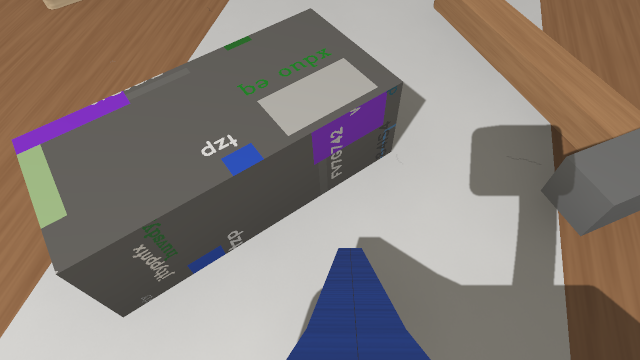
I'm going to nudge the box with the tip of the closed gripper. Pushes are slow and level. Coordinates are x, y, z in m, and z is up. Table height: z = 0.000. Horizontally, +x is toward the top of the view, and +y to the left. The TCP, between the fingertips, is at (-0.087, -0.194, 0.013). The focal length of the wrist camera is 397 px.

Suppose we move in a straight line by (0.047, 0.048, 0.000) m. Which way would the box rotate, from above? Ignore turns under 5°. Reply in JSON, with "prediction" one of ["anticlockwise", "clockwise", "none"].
{"prediction": "none"}

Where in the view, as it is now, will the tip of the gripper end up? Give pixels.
(242, 171)
